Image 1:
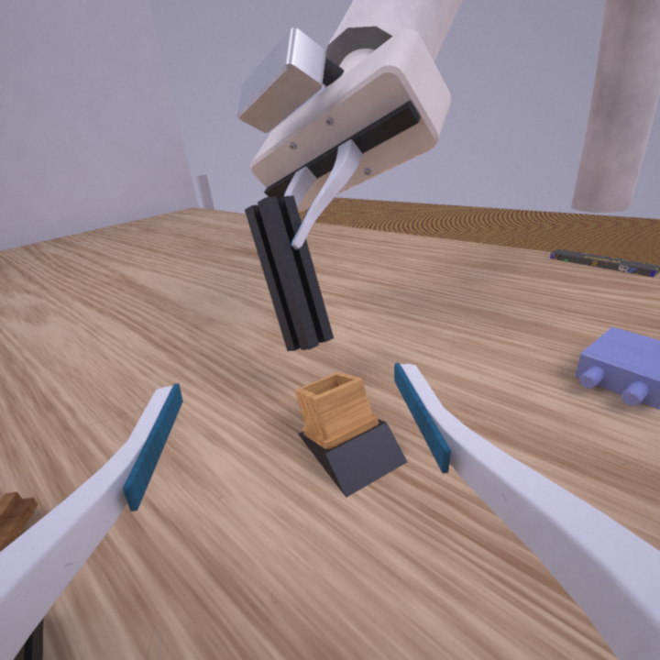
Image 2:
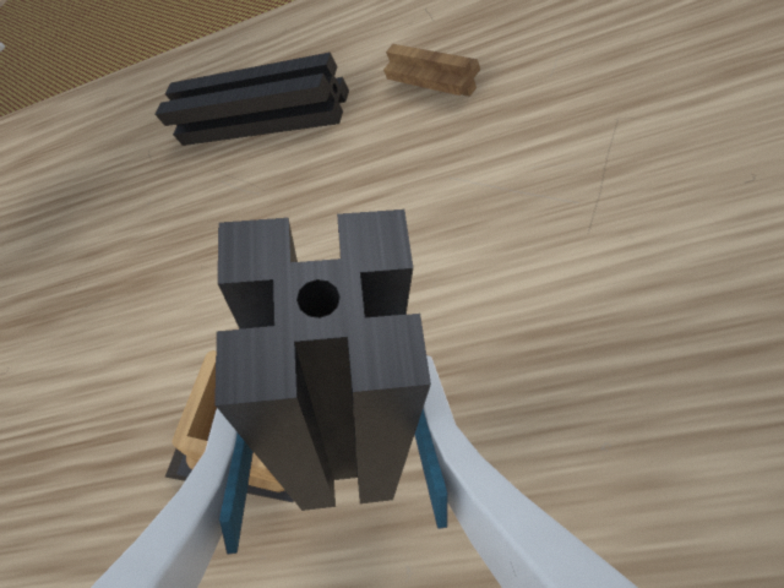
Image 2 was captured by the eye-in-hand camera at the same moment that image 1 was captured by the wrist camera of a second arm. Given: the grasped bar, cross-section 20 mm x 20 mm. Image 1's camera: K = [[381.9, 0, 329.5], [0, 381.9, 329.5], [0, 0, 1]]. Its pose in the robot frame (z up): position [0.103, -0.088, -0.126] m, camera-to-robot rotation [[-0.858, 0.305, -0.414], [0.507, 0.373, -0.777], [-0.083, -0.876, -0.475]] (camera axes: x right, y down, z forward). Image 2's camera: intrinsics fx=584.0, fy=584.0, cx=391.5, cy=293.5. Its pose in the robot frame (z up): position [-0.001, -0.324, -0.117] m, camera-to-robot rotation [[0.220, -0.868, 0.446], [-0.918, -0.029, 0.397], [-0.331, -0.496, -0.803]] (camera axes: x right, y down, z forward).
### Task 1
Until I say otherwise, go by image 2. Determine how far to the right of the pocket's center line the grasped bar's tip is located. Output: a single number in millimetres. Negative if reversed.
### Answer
28.7

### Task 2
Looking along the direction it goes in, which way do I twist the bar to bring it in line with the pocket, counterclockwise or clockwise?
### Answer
Twist it 19.3° clockwise.

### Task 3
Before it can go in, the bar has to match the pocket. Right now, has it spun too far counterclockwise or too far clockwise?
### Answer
counterclockwise

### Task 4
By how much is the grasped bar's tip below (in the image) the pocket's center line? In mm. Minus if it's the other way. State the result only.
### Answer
16.2

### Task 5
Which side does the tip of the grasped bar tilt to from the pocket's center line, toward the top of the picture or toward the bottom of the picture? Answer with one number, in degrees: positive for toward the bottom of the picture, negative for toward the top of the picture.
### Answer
0.0
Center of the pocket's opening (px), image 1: [327, 384]
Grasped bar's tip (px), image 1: [310, 344]
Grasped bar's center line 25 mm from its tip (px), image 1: [298, 303]
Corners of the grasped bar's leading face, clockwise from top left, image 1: [287, 351], [311, 340], [334, 338], [309, 349]
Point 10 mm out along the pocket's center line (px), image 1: [322, 365]
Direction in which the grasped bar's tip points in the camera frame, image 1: [0.27, 0.95, 0.14]
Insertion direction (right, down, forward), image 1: [0.27, 0.95, 0.14]
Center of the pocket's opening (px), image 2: [238, 407]
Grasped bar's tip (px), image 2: [344, 459]
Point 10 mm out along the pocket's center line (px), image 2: [230, 395]
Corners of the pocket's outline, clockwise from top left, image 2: [215, 362], [287, 379], [263, 454], [186, 436]
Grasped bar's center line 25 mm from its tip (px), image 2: [340, 433]
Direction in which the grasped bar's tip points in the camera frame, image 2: [-0.04, 0.45, 0.89]
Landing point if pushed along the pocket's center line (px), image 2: [346, 471]
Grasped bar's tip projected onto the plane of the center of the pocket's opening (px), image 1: [318, 370]

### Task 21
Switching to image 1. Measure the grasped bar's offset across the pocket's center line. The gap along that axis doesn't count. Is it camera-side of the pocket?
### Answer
No.

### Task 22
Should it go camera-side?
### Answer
Yes.
